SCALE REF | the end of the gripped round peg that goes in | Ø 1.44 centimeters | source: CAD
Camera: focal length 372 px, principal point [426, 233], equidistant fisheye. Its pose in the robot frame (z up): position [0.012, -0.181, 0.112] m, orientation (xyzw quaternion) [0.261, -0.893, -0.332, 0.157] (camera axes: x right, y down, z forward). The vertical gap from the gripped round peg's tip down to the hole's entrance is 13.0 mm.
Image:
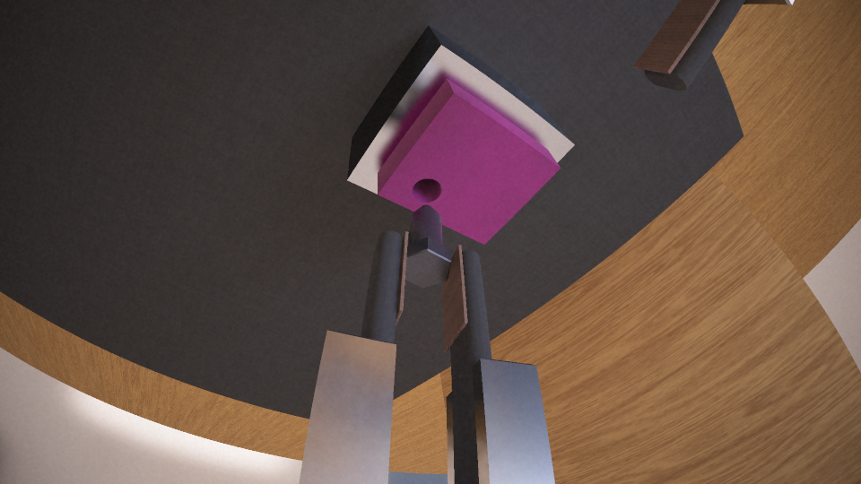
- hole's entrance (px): [426, 190]
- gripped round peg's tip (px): [426, 209]
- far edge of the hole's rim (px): [428, 202]
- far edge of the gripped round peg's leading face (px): [426, 213]
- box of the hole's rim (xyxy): [412, 178, 441, 202]
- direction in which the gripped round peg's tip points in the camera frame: [0.01, -0.65, 0.76]
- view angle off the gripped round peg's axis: 37 degrees
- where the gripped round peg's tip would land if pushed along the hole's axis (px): [423, 192]
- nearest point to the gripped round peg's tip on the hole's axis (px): [429, 207]
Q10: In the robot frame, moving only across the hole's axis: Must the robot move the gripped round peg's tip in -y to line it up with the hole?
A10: yes
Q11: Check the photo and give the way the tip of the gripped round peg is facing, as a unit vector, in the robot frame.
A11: [-0.12, -0.03, -0.99]
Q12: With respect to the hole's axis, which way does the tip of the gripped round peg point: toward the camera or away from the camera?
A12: away
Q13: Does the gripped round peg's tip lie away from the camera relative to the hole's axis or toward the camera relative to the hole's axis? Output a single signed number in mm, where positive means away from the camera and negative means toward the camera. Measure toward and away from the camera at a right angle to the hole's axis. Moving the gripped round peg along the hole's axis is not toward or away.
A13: 0.8
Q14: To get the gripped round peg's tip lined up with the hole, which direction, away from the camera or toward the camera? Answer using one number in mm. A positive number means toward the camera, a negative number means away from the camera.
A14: 0.8
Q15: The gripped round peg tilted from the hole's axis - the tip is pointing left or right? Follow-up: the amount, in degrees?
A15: right, 6 degrees
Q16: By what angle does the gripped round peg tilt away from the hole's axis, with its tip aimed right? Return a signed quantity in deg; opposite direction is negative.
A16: 6
